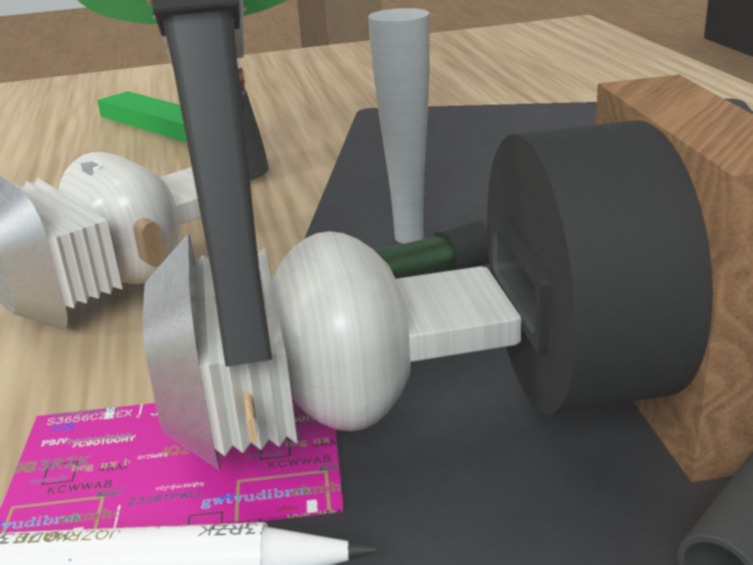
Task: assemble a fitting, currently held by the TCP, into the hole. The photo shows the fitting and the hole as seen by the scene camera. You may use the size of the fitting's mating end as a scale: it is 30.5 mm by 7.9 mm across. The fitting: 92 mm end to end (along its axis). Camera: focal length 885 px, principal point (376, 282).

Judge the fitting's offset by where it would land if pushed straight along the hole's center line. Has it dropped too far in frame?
Yes
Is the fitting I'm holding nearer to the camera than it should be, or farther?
It's farther than it should be.
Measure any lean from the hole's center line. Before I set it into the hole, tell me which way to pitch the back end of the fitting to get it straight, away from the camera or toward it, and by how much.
Away from the camera by 2°
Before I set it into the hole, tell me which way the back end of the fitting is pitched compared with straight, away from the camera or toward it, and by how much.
Toward the camera by 2°
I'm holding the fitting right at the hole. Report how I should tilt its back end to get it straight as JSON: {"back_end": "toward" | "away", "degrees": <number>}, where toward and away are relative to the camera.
{"back_end": "away", "degrees": 2}
